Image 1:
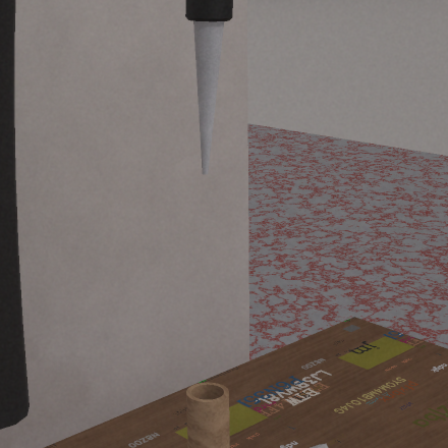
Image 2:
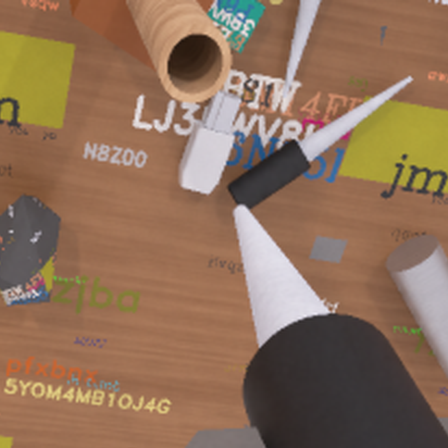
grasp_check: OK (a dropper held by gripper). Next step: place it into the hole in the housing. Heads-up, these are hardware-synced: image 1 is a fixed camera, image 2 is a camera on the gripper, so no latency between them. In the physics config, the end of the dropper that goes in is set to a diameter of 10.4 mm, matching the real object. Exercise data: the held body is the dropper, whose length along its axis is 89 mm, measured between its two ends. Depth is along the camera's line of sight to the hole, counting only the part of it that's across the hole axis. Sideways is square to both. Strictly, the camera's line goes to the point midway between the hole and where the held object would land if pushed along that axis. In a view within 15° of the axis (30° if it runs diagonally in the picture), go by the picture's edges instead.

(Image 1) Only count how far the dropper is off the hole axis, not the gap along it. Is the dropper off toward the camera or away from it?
away
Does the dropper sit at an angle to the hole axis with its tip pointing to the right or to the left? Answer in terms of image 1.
left
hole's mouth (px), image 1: (207,392)
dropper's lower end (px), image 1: (205,174)
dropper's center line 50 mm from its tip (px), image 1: (208,29)
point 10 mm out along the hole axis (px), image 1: (207,367)
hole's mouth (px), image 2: (195,64)
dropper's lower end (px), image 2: (240,212)
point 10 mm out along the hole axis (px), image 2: (201,75)
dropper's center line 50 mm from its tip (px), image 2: (310,366)
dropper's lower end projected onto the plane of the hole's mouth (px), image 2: (173,77)
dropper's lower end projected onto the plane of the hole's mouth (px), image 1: (209,385)
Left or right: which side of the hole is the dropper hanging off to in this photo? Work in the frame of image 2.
left
